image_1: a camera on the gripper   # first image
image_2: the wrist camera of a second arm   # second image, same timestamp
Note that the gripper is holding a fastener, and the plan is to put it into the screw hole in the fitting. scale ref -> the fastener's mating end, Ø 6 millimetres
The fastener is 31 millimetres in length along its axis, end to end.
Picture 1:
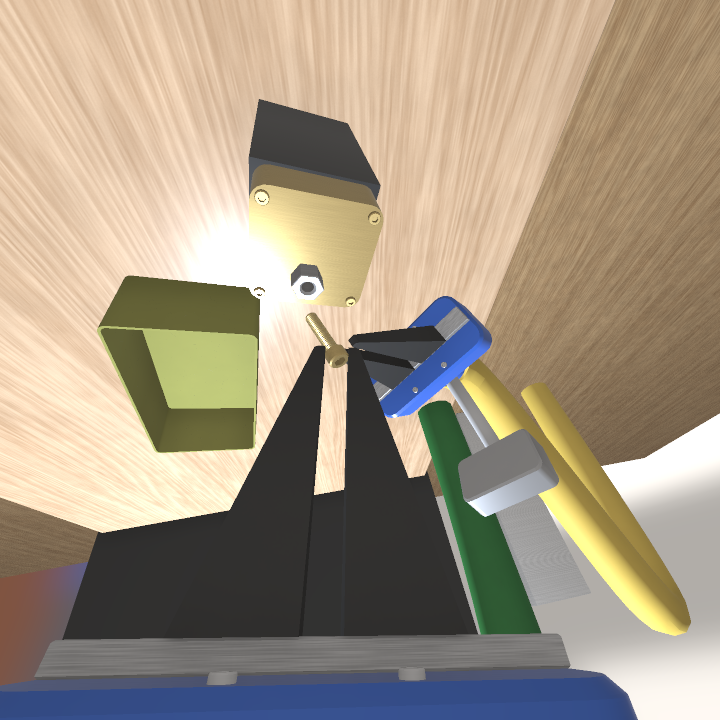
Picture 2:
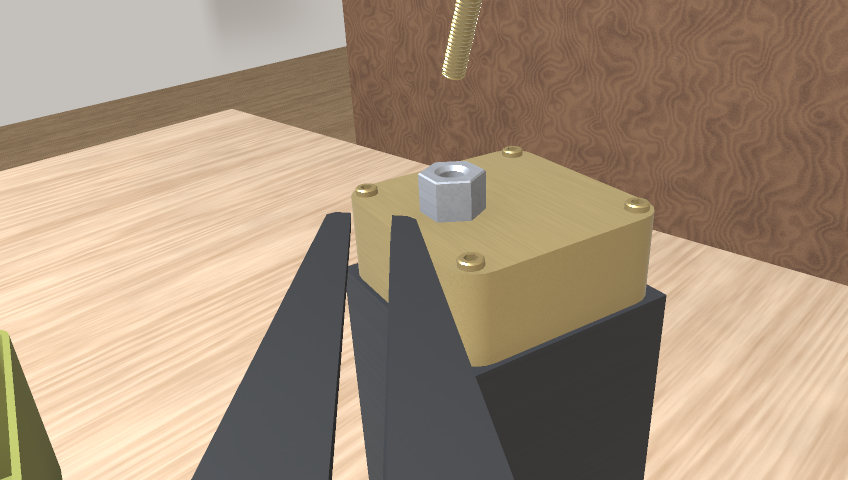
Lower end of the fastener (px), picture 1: [310, 317]
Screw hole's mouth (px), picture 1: [307, 288]
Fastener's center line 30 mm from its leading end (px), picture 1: [339, 360]
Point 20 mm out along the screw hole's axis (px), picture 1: [310, 313]
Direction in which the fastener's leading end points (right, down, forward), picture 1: [-0.49, -0.69, 0.53]
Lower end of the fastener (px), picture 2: [453, 74]
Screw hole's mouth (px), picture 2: [451, 171]
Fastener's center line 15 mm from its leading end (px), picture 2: [465, 16]
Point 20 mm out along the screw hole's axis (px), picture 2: [449, 95]
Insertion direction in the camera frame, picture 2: [0.05, 0.89, 0.45]
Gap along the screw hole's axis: 24.7 mm
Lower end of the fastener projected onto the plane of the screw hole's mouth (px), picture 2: [456, 169]
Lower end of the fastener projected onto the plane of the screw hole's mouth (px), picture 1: [307, 285]
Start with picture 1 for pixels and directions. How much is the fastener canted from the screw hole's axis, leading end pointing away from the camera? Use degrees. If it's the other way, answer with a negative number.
-1.6
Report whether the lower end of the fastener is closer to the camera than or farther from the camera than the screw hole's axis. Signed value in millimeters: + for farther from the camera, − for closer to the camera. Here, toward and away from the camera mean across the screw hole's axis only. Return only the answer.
-1.6
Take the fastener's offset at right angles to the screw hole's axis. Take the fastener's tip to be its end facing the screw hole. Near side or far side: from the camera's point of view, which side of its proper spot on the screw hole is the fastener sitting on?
Near side
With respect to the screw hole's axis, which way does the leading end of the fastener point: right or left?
Left
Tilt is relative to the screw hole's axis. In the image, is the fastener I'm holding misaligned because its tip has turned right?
No
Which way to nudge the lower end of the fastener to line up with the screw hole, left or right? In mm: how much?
0.0 mm
